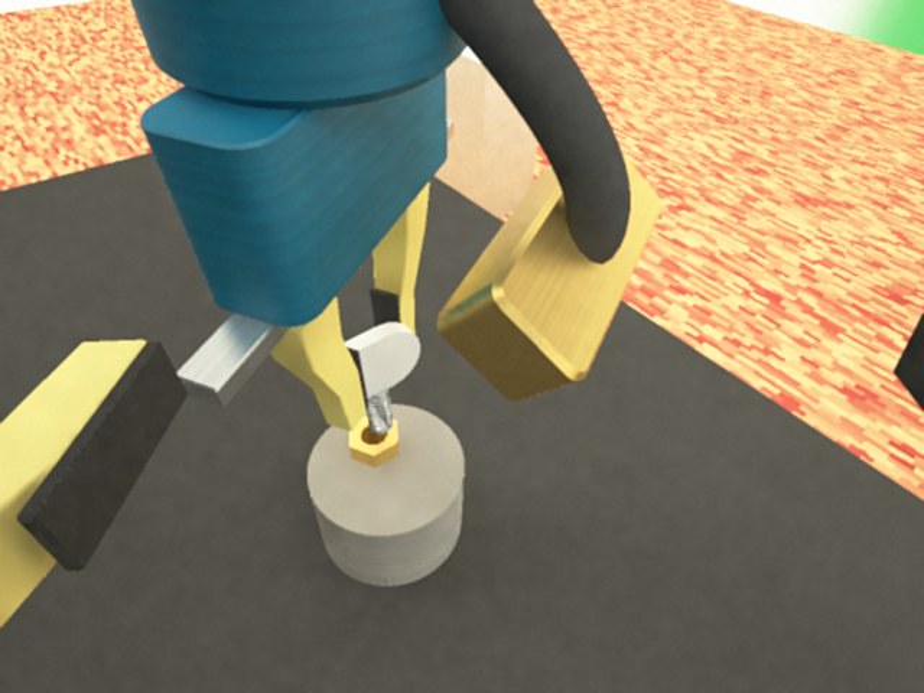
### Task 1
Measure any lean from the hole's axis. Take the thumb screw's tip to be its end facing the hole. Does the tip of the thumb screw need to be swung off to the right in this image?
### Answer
No.
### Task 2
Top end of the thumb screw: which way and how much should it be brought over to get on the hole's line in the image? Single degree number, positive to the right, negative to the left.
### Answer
2°
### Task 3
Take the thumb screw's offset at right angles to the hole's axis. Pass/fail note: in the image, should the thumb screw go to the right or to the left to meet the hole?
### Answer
To the left
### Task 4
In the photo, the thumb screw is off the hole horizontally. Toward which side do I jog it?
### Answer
The left side
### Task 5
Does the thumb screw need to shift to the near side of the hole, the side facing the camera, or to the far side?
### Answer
far
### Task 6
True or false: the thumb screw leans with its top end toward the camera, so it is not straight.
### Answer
True
